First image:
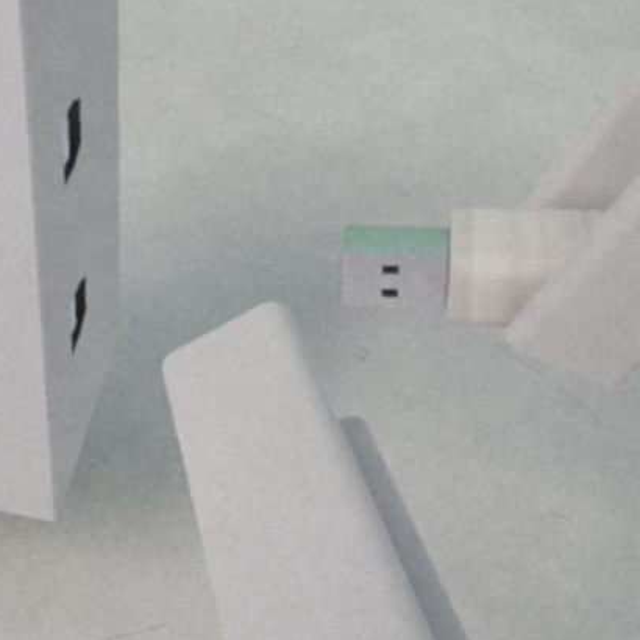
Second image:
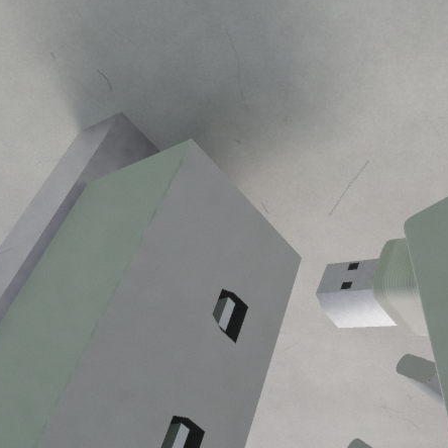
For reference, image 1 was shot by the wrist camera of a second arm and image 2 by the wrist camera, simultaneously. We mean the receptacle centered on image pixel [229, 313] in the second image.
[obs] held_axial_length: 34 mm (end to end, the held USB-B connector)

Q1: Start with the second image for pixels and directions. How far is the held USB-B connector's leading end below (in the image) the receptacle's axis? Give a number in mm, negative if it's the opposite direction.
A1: 0.6
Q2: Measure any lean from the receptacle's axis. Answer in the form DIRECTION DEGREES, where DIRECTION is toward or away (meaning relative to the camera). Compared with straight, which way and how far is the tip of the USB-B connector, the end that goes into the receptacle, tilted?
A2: away 4
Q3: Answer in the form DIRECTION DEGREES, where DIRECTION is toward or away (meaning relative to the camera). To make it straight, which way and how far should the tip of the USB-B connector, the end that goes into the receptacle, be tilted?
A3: toward 4
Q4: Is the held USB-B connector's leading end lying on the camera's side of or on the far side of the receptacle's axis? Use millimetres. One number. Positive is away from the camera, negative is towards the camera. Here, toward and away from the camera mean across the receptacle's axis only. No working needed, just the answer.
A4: -11.0
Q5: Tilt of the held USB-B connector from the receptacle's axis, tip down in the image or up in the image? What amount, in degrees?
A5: up, 7 deg
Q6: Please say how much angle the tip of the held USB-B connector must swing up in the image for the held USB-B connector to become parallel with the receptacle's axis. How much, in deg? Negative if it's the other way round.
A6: -7
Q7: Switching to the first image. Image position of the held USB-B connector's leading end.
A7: (341, 260)
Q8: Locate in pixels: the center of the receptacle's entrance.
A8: (78, 311)
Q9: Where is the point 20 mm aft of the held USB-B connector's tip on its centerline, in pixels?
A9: (523, 267)
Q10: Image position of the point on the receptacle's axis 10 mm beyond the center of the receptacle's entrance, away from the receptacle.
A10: (154, 323)
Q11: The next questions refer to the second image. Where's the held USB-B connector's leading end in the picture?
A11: (332, 292)
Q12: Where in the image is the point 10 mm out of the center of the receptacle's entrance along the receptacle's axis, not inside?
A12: (269, 303)
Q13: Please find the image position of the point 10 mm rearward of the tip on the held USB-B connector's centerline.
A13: (386, 288)
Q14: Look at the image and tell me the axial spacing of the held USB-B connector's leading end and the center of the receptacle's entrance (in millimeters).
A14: 31.6 mm
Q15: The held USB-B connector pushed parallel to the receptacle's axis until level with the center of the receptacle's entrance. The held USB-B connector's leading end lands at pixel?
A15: (190, 325)
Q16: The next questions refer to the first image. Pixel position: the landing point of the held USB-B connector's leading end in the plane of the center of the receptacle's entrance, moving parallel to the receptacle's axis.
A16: (91, 228)
